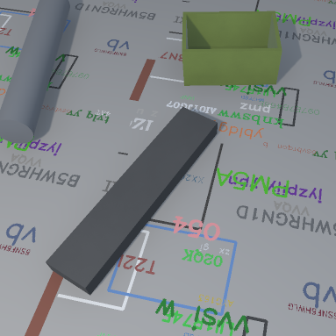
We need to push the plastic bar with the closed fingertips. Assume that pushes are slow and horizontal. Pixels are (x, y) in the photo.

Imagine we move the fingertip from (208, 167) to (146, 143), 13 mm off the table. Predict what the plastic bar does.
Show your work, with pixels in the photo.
In the photo, it goes mostly left.
The center of mass is at (142, 189).
The push's line passes above the center of mass.
Pushing left, above the center of mass, turns it counterclockwise.
Answer: It slides, and turns counterclockwise by about 30° (seen from above).
